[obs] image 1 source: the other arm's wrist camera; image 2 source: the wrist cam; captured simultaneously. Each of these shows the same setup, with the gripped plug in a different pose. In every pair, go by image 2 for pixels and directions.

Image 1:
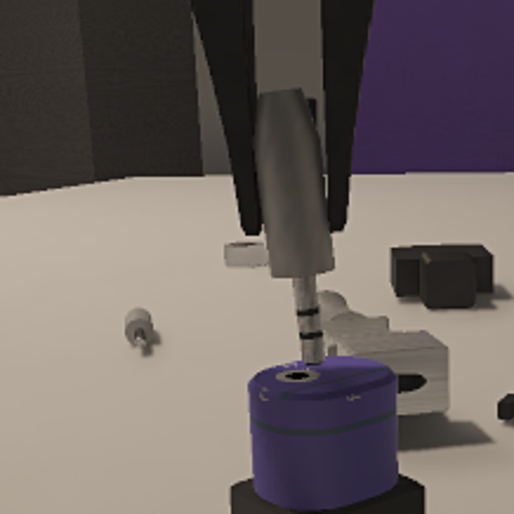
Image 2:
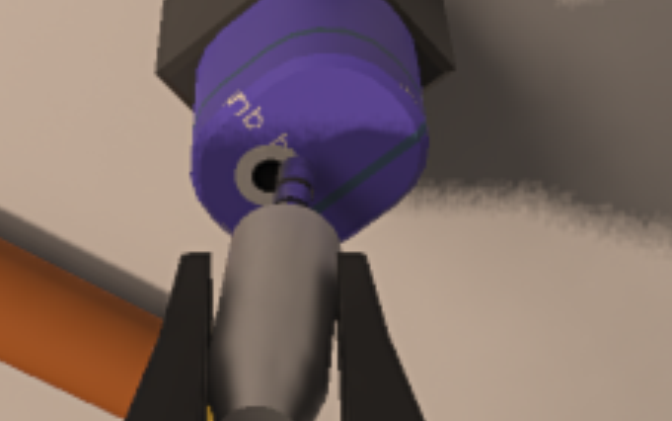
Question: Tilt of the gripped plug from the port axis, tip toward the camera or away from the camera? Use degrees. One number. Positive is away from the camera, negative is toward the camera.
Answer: 0

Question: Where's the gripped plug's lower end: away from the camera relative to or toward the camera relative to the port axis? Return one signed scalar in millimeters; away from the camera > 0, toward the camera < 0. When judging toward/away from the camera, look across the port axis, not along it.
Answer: -1.5
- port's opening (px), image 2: (270, 175)
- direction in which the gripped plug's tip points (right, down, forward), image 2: [0.06, -0.56, 0.82]
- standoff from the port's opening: 1.5 mm

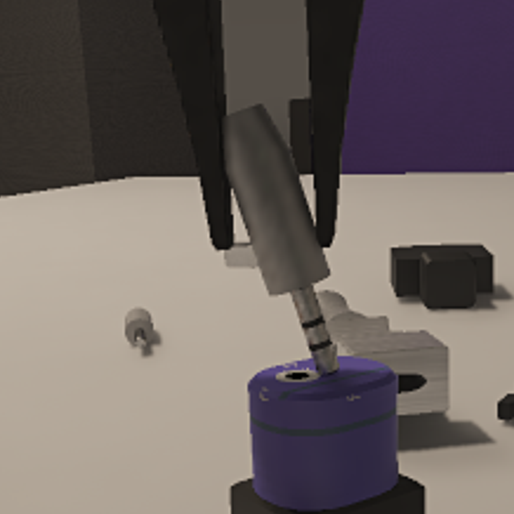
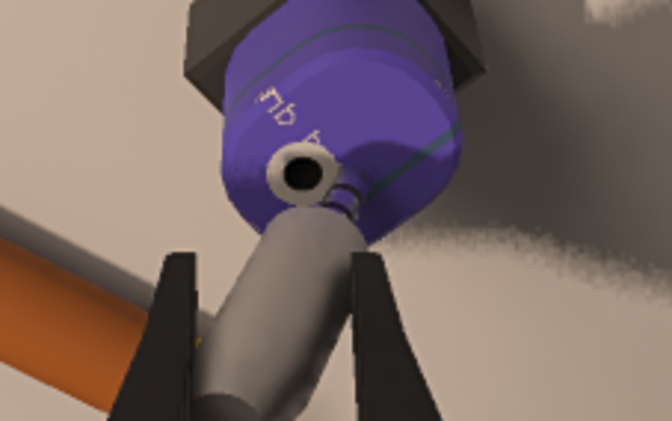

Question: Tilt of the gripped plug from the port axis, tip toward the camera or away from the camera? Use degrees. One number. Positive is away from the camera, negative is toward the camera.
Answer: 2

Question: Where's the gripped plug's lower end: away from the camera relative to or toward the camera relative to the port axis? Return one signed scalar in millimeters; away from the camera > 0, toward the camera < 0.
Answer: 0.6
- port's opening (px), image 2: (302, 173)
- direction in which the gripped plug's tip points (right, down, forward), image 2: [0.26, -0.52, 0.81]
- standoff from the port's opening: 0.5 mm

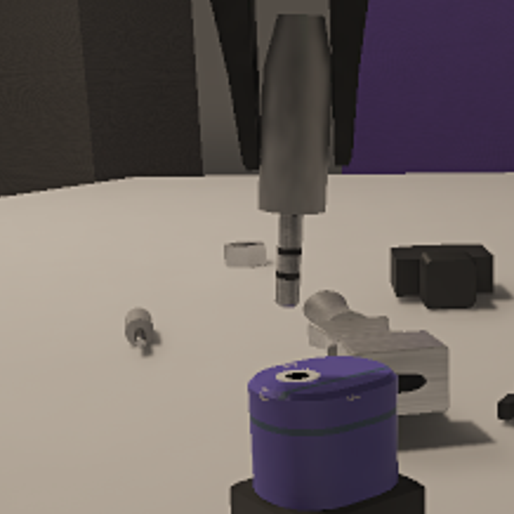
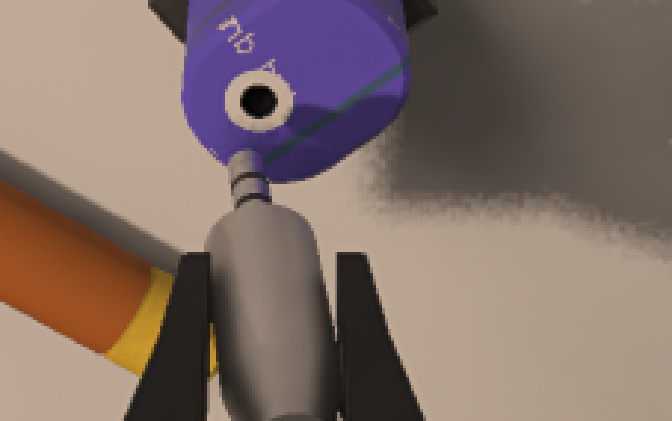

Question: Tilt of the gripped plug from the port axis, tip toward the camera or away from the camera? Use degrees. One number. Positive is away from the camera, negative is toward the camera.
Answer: -2

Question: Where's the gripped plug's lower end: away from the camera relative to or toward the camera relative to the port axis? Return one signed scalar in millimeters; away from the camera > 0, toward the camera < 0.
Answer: 0.7
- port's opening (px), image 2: (258, 101)
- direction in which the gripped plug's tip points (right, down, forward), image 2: [-0.12, -0.59, 0.80]
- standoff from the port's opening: 10.9 mm

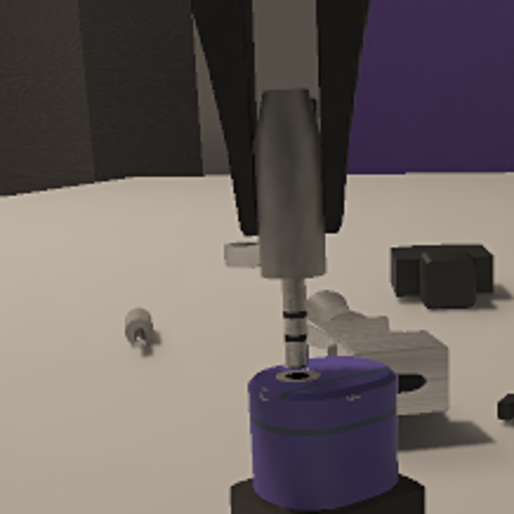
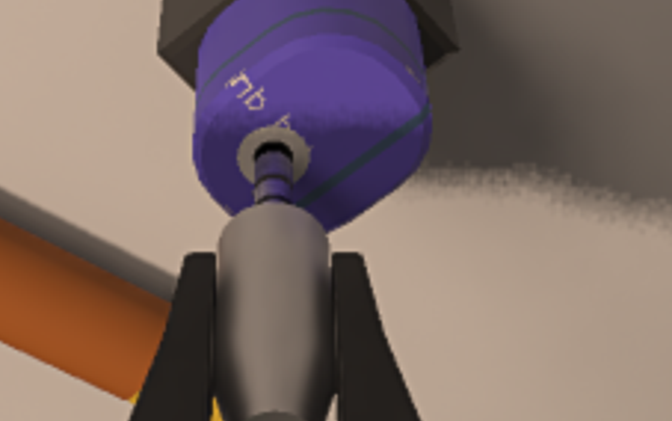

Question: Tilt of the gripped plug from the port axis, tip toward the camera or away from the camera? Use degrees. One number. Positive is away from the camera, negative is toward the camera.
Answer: 0

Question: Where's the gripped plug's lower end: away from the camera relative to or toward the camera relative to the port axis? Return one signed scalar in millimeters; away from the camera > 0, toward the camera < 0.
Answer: 0.0
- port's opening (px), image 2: (273, 157)
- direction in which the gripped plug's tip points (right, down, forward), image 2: [-0.02, -0.58, 0.81]
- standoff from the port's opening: 1.5 mm

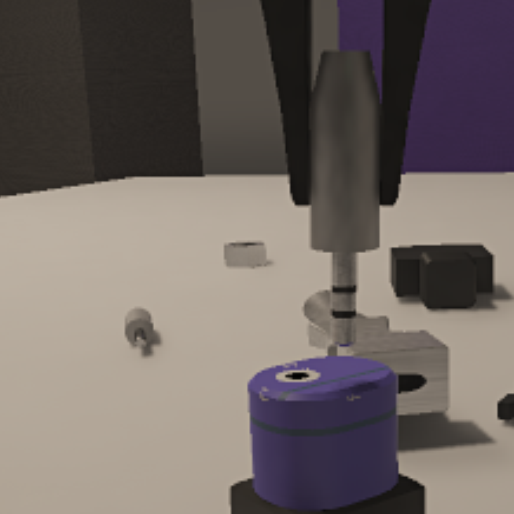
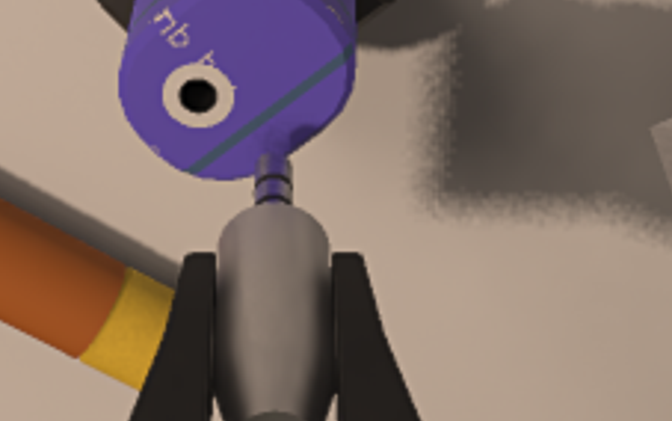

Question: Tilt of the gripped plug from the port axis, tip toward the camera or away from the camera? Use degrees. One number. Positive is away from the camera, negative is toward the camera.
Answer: -1

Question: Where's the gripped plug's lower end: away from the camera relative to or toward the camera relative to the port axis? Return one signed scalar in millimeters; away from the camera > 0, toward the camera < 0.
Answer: 3.2
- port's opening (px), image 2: (198, 95)
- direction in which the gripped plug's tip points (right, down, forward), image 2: [-0.02, -0.58, 0.81]
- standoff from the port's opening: 5.8 mm

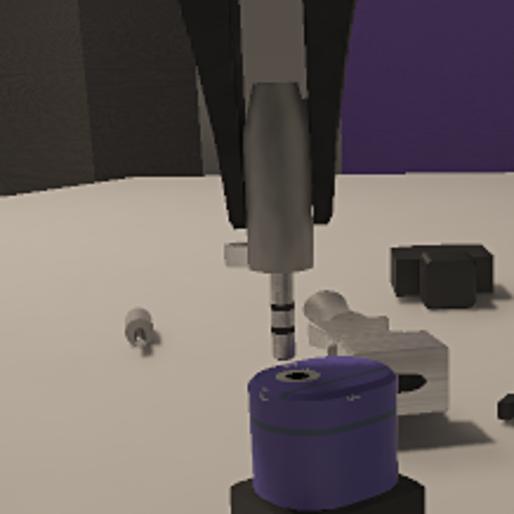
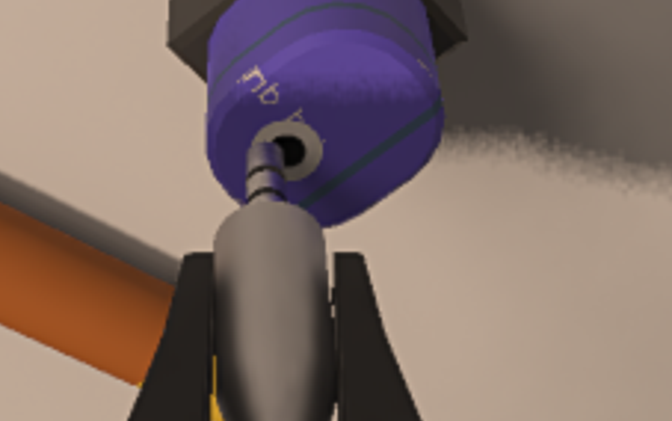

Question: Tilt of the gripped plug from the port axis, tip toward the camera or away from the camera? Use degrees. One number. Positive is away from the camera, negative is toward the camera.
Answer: -2

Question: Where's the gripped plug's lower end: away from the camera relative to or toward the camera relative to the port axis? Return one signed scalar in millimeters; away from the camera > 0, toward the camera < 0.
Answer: -1.3
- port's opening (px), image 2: (286, 151)
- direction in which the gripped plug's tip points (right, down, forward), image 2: [-0.05, -0.63, 0.78]
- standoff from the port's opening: 2.5 mm
